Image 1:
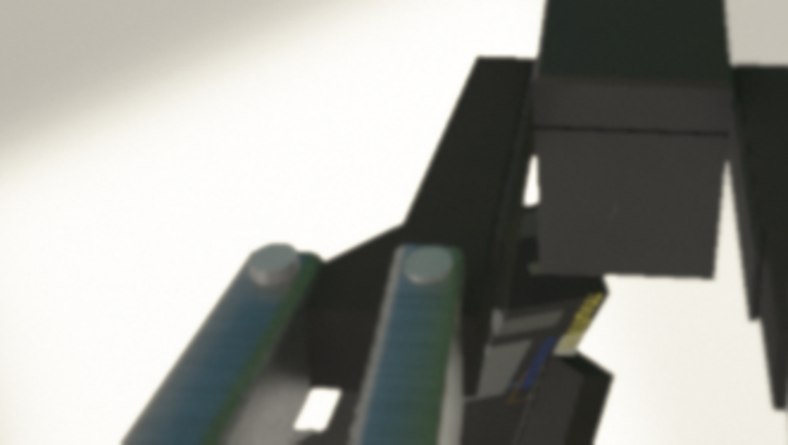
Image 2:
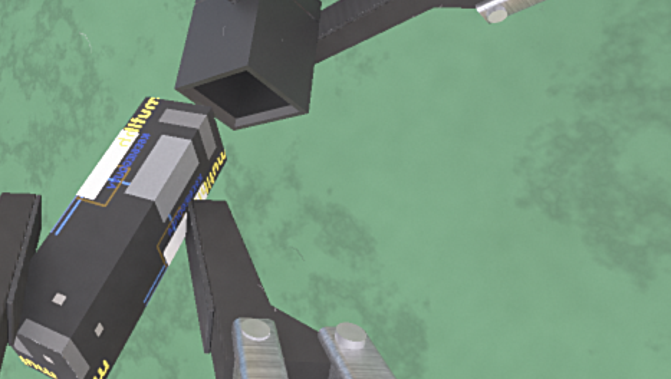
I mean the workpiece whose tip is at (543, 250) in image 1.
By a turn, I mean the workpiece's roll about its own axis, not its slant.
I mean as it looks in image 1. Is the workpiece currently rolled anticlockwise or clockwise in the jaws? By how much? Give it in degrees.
clockwise, 22°
